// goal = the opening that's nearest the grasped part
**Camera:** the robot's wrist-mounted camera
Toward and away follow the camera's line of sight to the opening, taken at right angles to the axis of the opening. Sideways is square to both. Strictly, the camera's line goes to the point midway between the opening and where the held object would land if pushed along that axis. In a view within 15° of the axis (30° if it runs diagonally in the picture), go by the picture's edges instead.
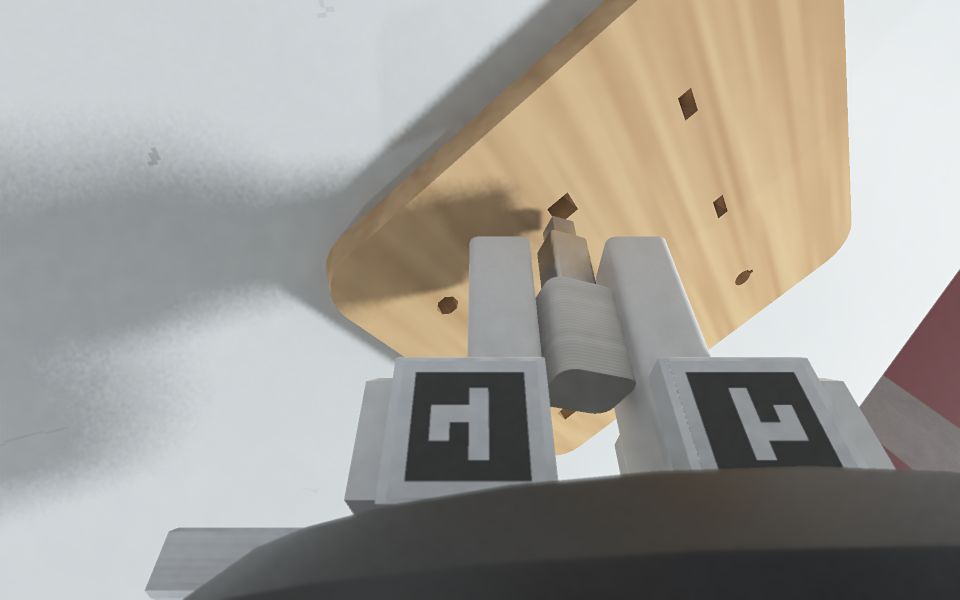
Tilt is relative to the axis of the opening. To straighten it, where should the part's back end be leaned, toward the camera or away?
It should be leaned away from the camera.
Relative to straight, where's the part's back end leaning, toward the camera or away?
It's leaning toward the camera.
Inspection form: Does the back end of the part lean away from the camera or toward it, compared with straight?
The back end leans 7° toward the camera.
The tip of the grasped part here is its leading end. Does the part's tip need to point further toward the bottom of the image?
Yes
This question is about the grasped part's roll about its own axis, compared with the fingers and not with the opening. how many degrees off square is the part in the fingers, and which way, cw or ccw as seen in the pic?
18° cw
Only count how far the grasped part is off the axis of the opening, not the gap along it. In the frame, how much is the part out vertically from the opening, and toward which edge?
2.8 mm, toward the bottom edge
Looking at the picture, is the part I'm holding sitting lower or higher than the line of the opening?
lower
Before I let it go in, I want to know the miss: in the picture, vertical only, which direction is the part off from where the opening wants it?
Down
